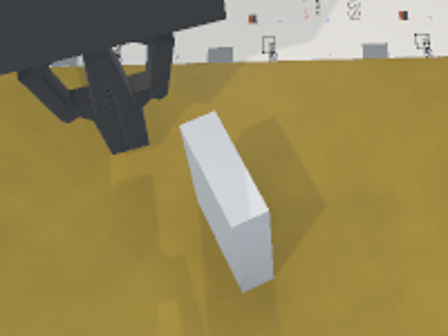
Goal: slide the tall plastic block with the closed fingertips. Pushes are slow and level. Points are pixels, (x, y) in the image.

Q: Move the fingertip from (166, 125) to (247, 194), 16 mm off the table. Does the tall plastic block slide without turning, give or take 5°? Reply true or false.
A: false
